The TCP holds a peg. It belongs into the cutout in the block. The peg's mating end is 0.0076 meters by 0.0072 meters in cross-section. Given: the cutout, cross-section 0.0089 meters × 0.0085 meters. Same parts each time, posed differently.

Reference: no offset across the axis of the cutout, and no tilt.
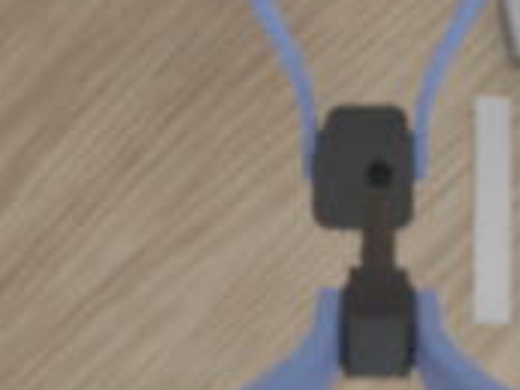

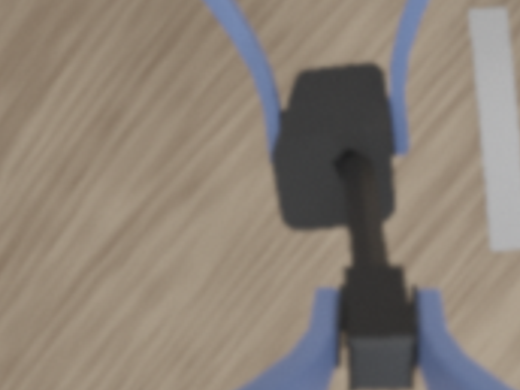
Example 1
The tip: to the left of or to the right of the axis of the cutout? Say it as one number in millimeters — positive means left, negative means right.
-1.9

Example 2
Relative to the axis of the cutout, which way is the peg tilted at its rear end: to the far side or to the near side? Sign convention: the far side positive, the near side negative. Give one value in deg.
2

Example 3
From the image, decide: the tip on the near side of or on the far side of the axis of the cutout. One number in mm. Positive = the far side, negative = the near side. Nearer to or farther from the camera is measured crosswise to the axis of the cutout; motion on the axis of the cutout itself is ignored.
-0.7

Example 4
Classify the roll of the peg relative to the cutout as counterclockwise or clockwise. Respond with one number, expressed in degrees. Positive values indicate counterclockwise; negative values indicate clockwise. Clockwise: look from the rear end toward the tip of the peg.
-6
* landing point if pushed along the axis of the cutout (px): (358, 163)
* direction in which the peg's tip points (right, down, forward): [-0.09, -0.54, 0.84]

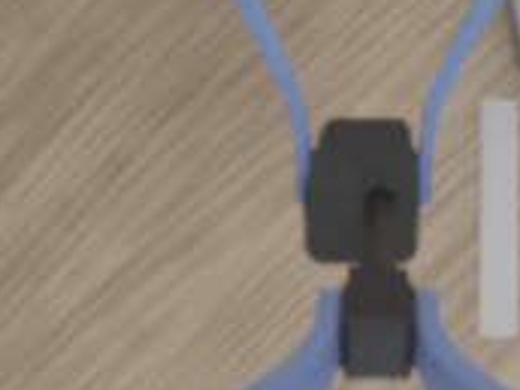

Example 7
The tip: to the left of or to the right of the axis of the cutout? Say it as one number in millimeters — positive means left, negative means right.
0.1

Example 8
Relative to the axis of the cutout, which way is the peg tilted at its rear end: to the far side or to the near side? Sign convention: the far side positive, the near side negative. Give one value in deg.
0

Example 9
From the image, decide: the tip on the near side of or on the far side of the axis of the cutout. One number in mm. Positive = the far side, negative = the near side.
-0.1

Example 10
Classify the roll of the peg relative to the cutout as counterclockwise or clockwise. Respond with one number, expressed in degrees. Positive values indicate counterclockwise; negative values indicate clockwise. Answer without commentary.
0
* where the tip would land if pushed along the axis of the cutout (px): (378, 202)
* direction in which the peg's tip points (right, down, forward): [-0.02, -0.39, 0.92]
